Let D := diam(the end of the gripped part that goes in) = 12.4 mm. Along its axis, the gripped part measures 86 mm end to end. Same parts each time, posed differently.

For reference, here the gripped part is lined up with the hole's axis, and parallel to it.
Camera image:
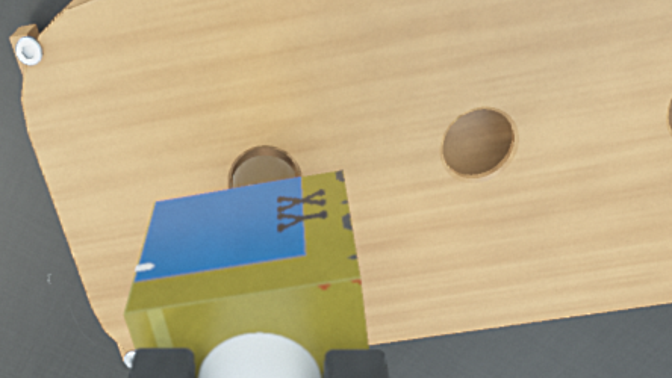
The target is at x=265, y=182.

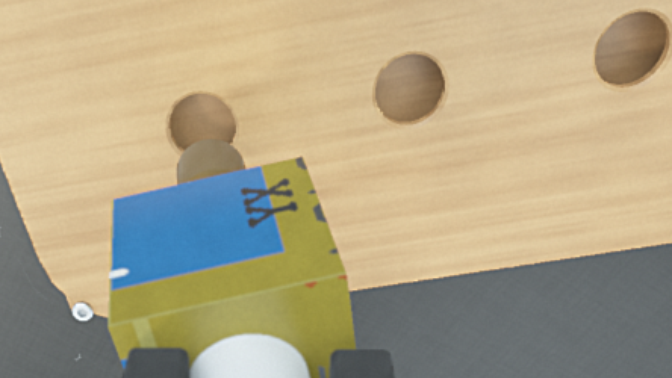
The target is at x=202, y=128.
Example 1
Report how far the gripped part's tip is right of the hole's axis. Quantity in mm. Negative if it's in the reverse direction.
+3

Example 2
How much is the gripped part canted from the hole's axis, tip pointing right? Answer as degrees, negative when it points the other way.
-8.4

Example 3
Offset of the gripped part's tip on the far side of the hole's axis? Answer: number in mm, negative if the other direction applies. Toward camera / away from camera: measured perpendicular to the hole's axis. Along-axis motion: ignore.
+3

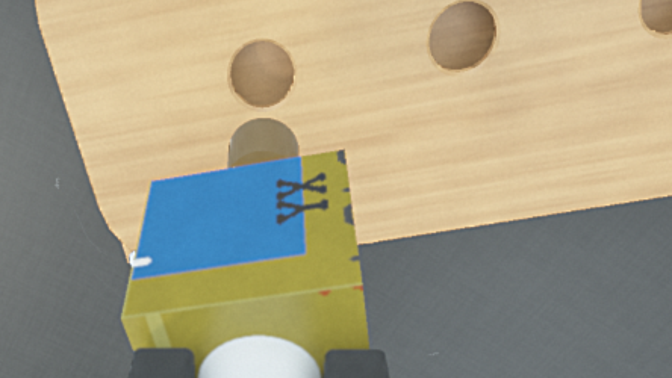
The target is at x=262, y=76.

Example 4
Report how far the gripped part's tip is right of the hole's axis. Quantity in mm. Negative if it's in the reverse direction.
+1

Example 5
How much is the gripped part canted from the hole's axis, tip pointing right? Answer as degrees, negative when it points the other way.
-0.4

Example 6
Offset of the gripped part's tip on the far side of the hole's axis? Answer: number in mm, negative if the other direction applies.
+5

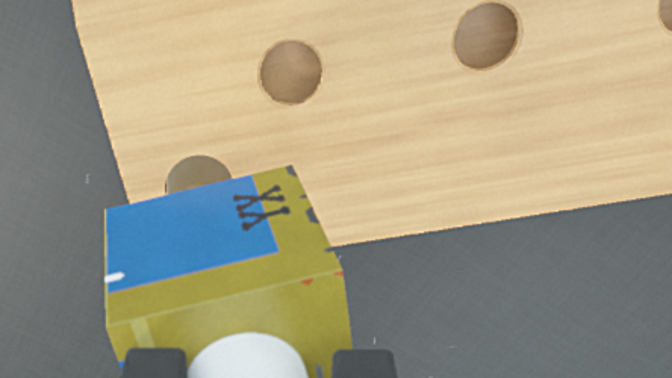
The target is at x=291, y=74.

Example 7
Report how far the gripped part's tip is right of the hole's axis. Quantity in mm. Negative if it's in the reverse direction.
-16

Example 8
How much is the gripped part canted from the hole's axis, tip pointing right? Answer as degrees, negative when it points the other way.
-9.8

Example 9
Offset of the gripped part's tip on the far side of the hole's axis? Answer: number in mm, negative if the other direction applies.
+12

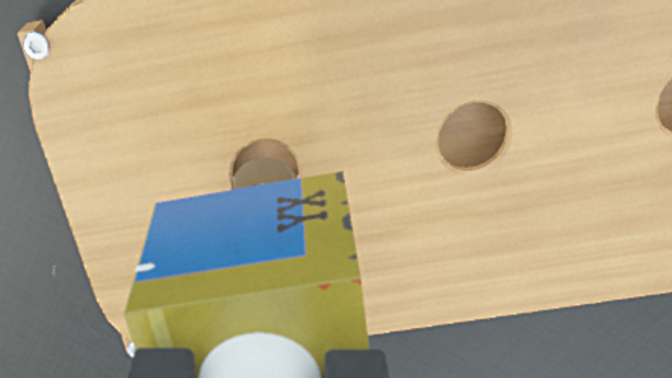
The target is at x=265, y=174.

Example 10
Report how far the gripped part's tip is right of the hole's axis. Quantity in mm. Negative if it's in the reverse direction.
0

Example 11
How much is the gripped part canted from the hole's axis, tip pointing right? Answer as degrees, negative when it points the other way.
0.0

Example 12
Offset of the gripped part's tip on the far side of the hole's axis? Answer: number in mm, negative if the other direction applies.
0

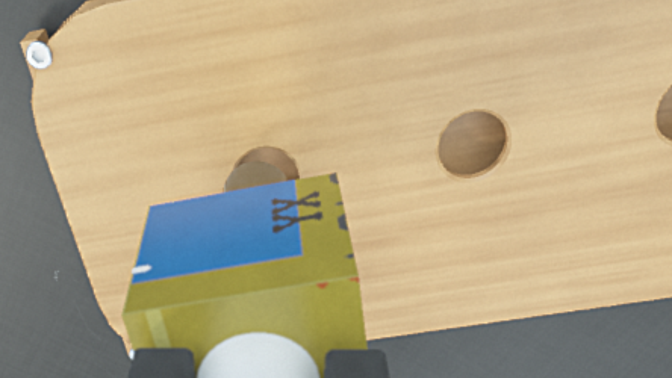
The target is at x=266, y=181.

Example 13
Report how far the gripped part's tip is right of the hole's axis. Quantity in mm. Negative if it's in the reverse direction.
-2

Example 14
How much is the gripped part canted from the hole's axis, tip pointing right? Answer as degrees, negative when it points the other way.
-1.2

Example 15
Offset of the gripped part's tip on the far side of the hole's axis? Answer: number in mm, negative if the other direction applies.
-1
